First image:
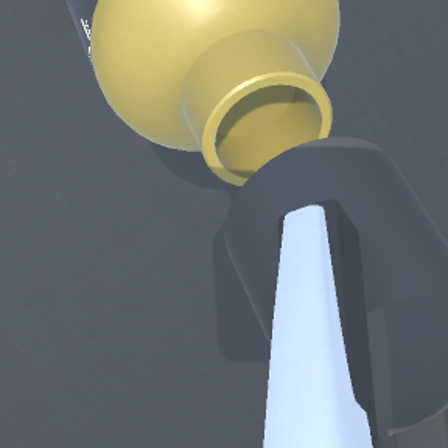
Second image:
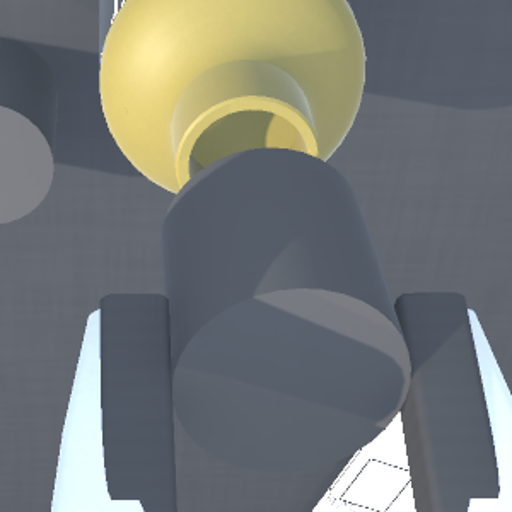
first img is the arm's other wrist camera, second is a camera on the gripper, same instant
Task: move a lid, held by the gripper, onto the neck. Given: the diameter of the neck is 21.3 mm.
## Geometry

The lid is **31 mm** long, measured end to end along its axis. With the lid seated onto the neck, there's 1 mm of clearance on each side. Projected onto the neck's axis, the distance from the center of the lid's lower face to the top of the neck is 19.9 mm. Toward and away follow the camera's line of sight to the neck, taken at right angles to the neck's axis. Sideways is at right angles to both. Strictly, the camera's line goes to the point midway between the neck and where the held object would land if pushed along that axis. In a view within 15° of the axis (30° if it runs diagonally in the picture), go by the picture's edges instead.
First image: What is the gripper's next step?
It's lined up and straight, so push it straight on.
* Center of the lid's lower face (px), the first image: (313, 213)
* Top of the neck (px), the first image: (268, 133)
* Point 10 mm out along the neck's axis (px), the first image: (290, 172)
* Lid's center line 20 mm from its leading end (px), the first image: (365, 309)
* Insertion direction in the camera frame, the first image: [-0.28, -0.73, 0.63]
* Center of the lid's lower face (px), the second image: (261, 236)
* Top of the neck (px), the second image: (248, 164)
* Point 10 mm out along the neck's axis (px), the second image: (254, 199)
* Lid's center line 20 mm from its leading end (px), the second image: (279, 326)
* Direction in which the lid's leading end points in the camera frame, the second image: [0.00, -0.64, 0.77]
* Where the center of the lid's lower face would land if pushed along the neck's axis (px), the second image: (247, 163)
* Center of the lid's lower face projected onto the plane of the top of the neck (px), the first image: (269, 132)
